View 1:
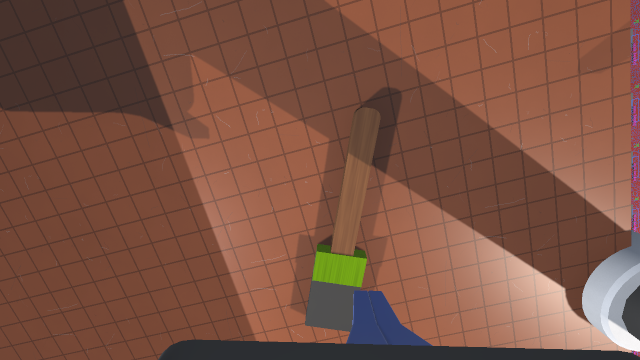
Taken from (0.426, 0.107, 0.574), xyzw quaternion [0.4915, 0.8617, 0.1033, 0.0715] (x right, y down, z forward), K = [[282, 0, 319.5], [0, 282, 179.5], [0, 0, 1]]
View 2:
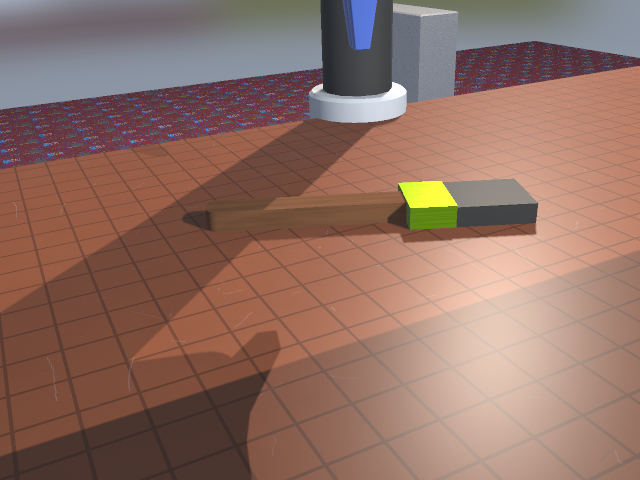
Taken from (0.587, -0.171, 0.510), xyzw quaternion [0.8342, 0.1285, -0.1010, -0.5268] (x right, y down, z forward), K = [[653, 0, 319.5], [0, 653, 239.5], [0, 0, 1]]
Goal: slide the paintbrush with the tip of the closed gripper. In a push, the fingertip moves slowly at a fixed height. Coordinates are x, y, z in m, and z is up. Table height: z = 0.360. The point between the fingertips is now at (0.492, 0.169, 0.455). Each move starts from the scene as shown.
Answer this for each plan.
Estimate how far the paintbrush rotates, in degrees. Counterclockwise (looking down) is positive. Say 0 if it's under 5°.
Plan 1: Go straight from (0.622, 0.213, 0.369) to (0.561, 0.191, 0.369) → 0
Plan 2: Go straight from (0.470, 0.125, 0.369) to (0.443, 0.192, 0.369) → -32
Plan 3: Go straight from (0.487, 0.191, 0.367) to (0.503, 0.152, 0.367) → 22
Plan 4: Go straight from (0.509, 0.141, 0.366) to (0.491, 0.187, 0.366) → -25
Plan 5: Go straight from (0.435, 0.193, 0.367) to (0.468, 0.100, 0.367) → 33
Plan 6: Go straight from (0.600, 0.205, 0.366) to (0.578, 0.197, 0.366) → 0
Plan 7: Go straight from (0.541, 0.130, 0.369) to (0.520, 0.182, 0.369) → 17
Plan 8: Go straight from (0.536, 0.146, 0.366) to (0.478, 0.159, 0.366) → -9
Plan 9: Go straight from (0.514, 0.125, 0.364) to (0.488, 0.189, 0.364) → -28
